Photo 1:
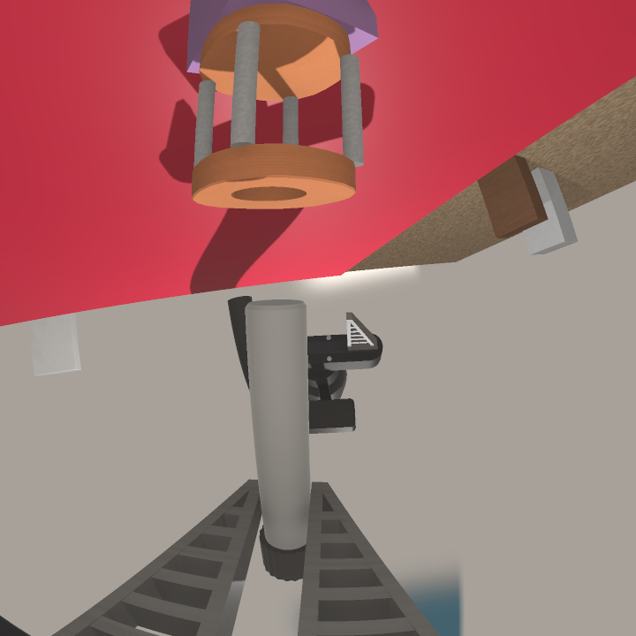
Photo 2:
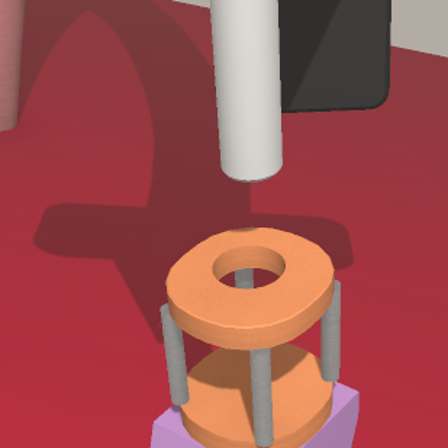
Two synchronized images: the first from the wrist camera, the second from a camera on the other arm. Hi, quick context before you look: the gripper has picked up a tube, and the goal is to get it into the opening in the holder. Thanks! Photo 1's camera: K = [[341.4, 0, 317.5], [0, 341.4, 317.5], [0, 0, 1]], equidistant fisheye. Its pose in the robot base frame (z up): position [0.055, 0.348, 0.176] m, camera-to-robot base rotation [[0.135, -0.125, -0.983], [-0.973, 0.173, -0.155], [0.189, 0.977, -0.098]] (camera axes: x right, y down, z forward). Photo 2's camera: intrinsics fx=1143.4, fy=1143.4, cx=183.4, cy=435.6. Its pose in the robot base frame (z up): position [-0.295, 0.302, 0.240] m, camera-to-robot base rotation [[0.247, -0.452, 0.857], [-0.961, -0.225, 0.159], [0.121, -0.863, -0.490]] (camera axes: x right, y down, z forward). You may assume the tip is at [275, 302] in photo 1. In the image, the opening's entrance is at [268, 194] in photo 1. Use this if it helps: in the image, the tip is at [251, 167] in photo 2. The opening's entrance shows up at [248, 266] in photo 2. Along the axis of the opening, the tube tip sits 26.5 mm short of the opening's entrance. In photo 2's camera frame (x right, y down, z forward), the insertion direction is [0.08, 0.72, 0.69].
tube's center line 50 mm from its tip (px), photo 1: [284, 479]
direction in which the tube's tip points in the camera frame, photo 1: [-0.01, -0.99, -0.15]
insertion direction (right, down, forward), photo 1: [-0.01, -0.99, -0.17]
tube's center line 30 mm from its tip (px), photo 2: [246, 48]
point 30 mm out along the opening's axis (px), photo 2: [243, 162]
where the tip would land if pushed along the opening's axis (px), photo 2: [256, 258]
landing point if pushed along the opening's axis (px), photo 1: [274, 191]

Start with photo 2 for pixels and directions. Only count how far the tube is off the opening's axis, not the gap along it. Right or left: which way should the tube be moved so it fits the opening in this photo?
left

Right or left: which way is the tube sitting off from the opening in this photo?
right

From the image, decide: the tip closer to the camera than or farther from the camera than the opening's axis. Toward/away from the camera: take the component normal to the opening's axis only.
farther
